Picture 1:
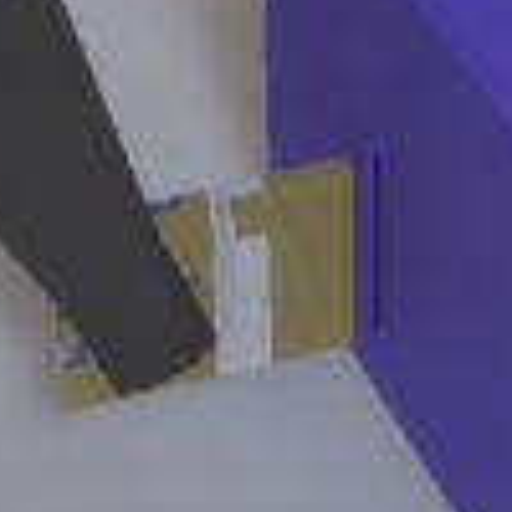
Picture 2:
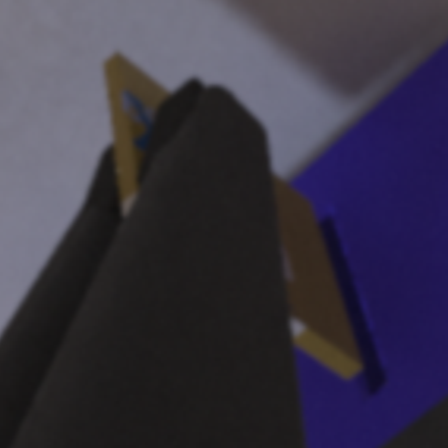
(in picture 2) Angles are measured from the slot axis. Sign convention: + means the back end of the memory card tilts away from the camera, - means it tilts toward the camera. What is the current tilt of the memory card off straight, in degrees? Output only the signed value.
-1.9
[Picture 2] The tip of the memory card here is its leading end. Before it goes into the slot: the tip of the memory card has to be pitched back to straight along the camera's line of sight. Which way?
Toward the lens
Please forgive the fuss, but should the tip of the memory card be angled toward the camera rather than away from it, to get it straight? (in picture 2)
Yes
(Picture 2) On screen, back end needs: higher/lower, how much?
Lower, 3.6°
